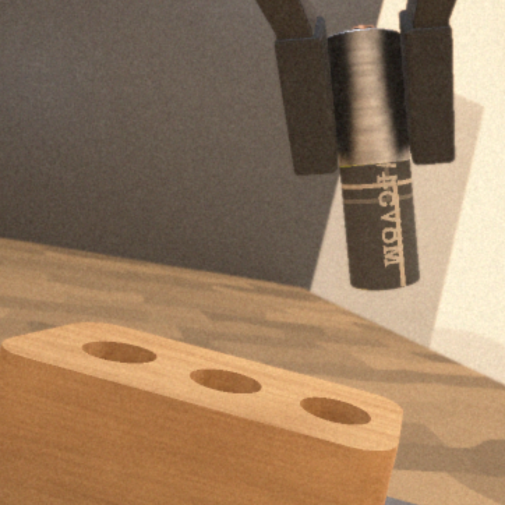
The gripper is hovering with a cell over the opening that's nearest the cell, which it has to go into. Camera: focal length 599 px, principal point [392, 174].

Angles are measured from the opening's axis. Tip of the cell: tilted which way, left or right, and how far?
18.4° to the right
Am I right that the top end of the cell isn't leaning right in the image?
Yes
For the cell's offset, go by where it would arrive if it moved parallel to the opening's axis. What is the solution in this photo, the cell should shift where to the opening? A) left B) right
A
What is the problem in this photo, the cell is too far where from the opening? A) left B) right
B
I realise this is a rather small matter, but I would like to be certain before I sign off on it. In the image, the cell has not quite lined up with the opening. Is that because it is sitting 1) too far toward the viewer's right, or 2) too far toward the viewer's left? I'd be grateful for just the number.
1
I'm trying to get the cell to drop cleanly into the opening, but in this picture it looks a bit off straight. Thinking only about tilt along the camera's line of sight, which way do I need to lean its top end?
Away from the camera
